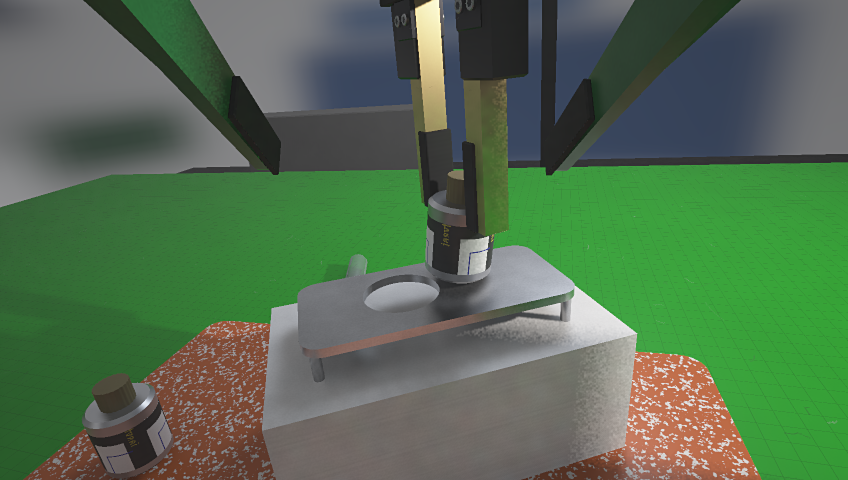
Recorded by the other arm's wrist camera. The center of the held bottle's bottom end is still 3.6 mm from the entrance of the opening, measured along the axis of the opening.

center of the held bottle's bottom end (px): (457, 269)
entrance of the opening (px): (401, 292)
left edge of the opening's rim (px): (362, 295)
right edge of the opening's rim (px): (439, 288)
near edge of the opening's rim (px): (400, 312)
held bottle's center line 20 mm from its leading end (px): (460, 234)
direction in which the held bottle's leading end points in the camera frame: [-0.05, 0.91, 0.41]
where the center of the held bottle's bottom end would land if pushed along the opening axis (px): (457, 275)
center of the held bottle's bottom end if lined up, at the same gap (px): (400, 285)
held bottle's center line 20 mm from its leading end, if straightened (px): (455, 233)

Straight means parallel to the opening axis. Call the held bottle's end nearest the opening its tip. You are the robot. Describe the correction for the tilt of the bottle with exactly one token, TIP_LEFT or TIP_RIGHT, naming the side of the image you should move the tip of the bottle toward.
TIP_RIGHT

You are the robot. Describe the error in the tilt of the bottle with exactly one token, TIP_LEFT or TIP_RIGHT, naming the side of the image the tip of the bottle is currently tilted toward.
TIP_LEFT

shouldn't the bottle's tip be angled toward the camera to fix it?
yes

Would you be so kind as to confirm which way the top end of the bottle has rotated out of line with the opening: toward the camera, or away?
Toward

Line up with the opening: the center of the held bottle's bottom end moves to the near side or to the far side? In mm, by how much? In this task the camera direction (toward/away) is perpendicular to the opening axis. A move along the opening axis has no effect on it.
13.0 mm to the near side

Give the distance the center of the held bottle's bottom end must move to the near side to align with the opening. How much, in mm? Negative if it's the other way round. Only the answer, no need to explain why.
13.0
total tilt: 8°
